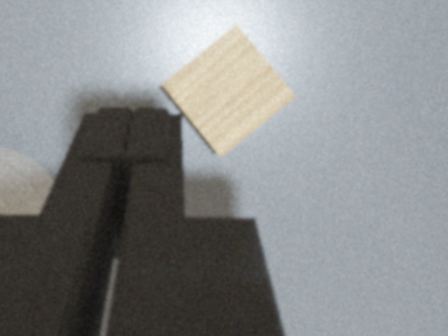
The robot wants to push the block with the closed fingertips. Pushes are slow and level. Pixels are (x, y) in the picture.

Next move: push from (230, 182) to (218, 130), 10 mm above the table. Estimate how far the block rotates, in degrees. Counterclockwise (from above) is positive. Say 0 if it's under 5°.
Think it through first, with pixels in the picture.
In the picture, it goes mostly up.
The center of mass is at (226, 89).
The push's line passes left of the center of mass.
Pushing up, left of the center of mass, turns it clockwise.
Answer: -16
